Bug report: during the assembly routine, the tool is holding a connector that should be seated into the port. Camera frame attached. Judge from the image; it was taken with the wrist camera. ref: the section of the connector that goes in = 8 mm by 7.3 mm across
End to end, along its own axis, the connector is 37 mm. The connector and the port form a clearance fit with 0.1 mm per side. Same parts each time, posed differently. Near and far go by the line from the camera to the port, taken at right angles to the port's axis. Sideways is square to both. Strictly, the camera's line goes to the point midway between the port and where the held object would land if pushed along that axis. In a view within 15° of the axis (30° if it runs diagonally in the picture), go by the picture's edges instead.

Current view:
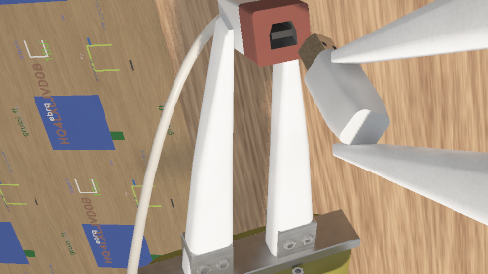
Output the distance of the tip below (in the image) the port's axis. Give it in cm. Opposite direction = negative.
-0.17
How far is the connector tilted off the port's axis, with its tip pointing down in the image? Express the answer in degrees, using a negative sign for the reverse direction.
-19.0
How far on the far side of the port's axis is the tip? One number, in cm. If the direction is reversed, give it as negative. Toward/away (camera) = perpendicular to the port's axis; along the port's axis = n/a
+0.20
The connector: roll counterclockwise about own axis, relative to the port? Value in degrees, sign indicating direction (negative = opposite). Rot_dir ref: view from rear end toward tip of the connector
-31.2
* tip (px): (315, 45)

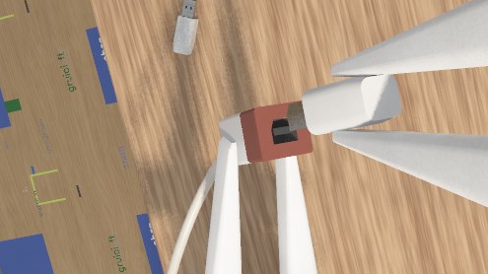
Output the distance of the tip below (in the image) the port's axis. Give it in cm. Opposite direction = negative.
-0.29
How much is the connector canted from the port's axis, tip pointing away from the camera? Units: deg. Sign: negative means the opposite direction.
-7.3
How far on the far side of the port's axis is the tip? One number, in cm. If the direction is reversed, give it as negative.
-0.51
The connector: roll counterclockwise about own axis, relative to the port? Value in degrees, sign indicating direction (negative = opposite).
+1.0
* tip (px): (299, 116)

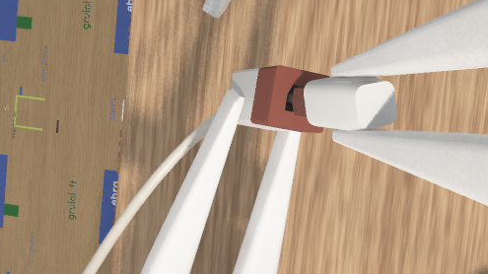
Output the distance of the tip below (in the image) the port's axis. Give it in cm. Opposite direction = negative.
0.00
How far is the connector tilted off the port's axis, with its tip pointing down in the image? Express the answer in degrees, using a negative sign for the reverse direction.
-2.8
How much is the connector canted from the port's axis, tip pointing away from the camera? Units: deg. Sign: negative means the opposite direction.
-0.9
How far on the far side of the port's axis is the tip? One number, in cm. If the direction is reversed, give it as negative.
+0.01
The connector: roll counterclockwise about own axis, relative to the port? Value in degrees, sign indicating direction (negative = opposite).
+20.0
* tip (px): (304, 99)

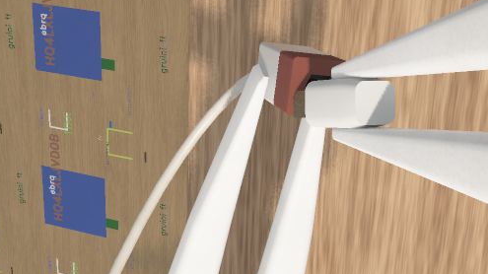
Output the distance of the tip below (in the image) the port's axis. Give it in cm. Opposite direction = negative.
+0.55
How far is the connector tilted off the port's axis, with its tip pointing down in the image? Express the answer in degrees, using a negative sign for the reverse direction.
+13.5
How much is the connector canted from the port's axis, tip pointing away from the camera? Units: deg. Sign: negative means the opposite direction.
-0.7
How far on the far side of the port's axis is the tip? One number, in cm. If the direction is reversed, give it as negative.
-0.18
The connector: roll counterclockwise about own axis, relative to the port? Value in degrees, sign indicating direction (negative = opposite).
+4.5
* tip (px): (305, 104)

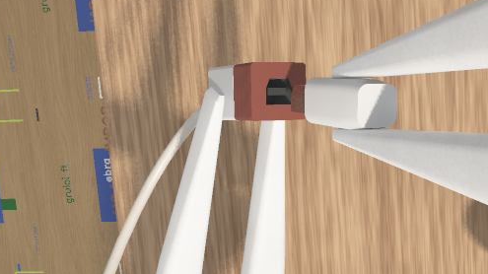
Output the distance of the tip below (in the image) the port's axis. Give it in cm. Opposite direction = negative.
+0.21
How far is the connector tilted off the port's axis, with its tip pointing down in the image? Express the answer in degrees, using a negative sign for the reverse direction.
-3.8
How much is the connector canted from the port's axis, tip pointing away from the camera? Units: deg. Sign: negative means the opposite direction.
-0.1
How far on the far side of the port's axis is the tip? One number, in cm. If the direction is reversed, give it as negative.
+0.31
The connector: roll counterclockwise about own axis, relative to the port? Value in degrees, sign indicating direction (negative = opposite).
0.0
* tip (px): (303, 97)

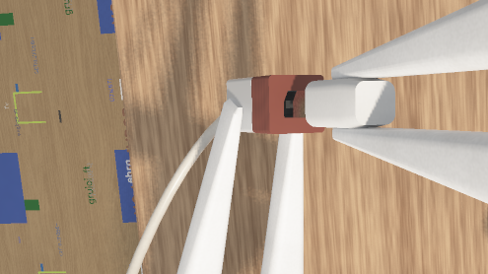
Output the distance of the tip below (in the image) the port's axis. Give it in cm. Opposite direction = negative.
0.00
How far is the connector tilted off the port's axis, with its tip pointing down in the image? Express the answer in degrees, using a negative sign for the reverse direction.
0.0
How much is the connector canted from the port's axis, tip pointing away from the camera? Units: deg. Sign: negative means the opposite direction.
0.0
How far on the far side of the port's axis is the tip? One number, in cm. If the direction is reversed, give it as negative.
0.00
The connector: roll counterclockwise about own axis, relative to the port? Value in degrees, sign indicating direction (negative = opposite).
0.0
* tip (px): (305, 104)

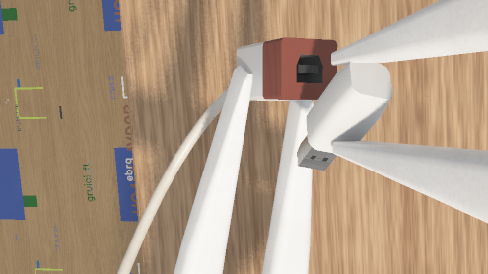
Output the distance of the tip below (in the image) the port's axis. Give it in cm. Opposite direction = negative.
+2.43
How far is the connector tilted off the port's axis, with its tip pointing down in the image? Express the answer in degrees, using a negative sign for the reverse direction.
+33.3
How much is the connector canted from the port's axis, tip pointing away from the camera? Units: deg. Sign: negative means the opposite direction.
-1.2
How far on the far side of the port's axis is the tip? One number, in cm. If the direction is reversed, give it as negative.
-0.14
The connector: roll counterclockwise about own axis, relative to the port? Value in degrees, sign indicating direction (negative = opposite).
-11.7
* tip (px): (310, 157)

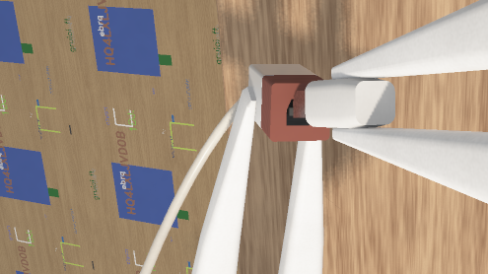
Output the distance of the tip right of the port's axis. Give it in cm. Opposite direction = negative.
+0.10
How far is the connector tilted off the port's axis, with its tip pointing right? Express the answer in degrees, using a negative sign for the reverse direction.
-11.7
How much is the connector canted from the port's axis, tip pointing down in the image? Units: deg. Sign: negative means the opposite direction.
+11.4
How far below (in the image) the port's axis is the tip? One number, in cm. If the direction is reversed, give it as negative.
-0.26
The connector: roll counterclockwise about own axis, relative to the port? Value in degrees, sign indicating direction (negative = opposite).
-0.9
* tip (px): (305, 104)
